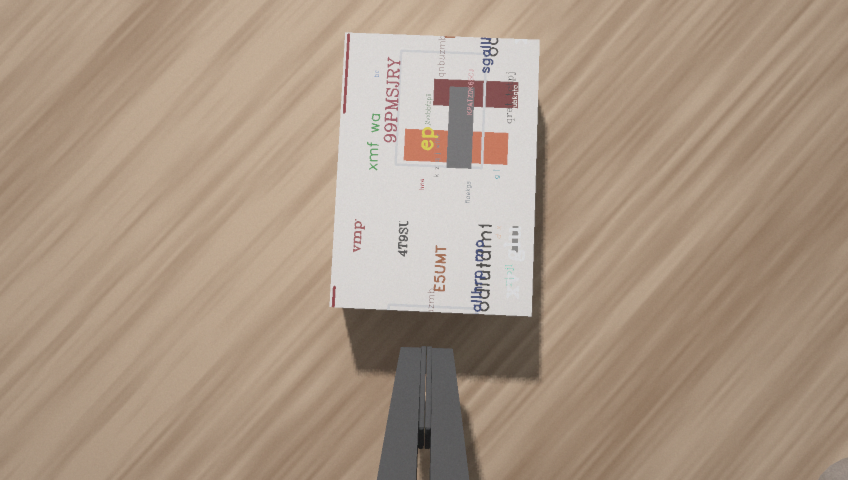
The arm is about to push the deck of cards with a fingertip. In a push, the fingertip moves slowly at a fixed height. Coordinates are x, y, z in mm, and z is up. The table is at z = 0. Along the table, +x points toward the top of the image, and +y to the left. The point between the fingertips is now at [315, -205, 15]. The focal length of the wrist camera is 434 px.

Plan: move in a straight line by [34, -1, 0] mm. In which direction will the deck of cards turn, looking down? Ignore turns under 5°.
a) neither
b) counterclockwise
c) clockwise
a

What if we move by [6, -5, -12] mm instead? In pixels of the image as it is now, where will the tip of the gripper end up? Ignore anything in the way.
[440, 333]
